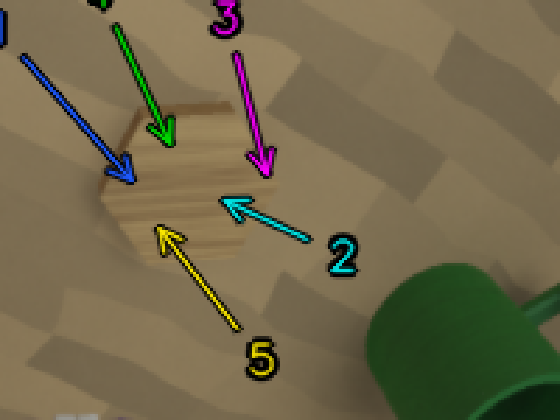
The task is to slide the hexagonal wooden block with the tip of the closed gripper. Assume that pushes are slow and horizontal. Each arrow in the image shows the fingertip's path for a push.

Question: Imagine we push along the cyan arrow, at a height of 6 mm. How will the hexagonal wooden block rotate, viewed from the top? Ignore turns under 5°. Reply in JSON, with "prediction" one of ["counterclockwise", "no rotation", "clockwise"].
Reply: {"prediction": "no rotation"}

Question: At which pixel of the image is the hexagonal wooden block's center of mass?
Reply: [188, 183]

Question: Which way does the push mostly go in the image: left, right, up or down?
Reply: left

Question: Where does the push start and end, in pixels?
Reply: From [307, 239] to [224, 200]
